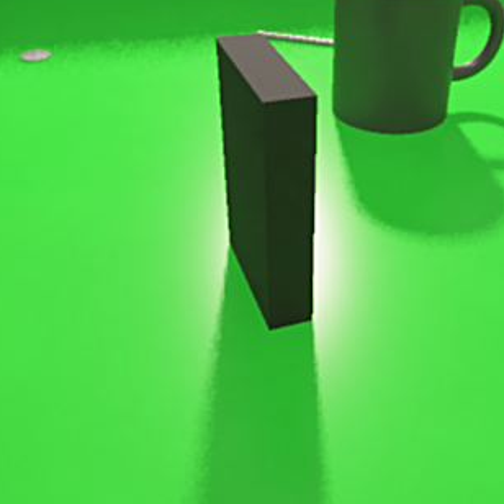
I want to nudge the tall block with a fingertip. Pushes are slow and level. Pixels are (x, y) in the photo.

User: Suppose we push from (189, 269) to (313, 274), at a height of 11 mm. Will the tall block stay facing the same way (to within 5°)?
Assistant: No.
